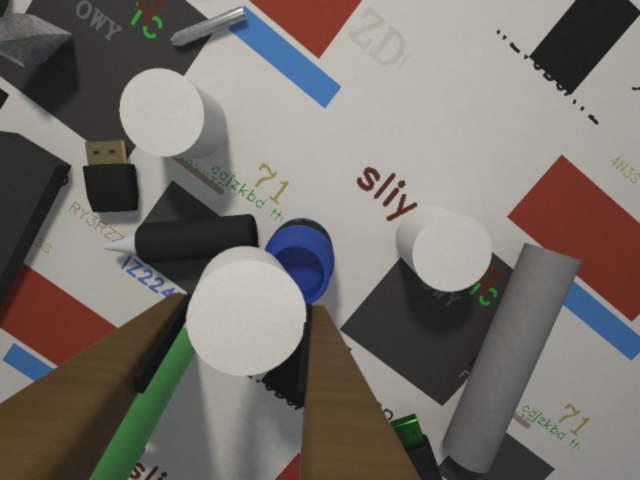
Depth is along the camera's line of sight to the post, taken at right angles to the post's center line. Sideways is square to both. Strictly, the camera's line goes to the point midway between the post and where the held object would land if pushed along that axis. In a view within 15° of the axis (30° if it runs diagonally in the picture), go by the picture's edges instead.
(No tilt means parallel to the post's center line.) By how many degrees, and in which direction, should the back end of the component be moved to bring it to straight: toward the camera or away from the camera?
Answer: 10°, away from the camera
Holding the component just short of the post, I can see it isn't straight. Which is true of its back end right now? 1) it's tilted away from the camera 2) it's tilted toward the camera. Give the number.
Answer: 2
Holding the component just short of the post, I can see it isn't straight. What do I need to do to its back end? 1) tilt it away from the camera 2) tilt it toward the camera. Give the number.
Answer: 1
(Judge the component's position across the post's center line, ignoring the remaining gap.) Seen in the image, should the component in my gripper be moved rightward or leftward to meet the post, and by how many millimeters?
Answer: Rightward, 12.4 mm
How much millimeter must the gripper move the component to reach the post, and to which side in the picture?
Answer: 12.4 mm to the right
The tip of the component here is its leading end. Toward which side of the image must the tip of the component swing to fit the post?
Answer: Right
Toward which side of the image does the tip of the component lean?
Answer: Left
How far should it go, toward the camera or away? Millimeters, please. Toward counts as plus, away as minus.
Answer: +9.6 mm
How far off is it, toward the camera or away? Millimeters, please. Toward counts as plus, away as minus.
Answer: -9.6 mm
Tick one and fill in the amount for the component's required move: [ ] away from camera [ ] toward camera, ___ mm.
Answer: Toward camera, 9.6 mm
